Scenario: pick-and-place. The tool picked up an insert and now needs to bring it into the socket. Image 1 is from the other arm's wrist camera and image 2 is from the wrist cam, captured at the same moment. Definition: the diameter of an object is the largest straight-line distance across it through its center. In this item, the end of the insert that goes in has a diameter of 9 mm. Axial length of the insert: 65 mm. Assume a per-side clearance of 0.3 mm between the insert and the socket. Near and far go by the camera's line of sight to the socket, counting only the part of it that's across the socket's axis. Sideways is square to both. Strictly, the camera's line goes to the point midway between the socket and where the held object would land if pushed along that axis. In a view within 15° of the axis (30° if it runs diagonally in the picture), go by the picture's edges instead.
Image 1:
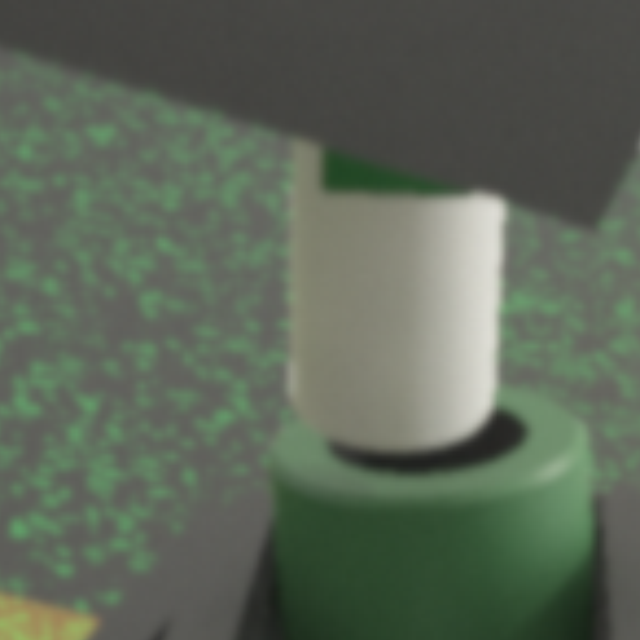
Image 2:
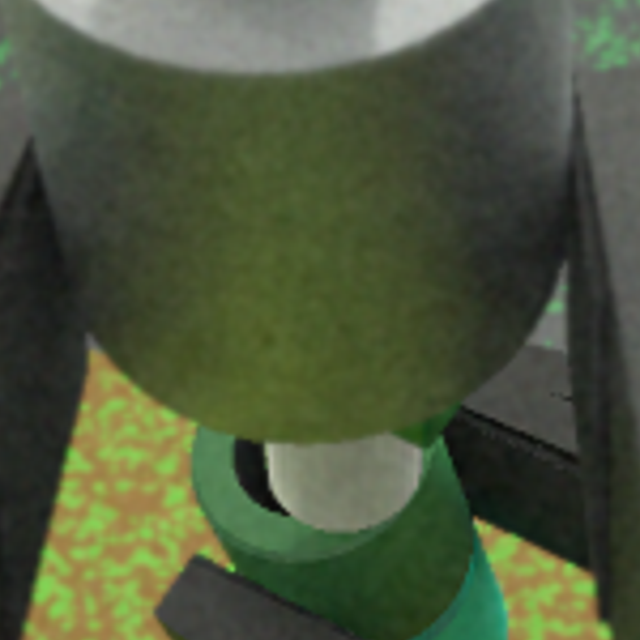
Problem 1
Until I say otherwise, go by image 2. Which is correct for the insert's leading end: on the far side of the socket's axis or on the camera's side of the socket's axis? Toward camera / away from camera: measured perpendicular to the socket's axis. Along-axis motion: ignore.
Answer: Camera's side

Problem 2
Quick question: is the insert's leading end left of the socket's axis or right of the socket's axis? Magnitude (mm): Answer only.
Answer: 1.4 mm right

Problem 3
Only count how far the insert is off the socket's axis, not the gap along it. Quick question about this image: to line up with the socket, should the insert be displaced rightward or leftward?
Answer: It should be displaced leftward.

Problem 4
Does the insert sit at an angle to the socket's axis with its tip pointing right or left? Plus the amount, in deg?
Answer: 9 degrees left

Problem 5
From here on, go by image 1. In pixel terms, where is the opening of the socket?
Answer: [428, 436]

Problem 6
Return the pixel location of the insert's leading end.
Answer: [391, 403]

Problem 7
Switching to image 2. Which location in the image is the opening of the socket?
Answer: [309, 444]

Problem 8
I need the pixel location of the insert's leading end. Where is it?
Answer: [346, 465]

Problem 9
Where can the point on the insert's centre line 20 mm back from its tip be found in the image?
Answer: [325, 282]

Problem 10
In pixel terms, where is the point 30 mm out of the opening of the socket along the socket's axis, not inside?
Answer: [181, 175]

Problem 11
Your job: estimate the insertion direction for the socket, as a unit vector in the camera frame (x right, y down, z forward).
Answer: [0.11, 0.59, 0.80]

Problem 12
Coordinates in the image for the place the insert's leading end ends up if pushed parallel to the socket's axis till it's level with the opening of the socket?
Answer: [358, 492]

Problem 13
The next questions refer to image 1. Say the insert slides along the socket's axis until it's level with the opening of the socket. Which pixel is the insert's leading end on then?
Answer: [396, 474]

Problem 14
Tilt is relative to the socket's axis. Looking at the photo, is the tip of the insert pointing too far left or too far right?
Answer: It's pointing too far left.

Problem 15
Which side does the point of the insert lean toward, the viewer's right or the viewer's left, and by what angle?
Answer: The viewer's left, 5°
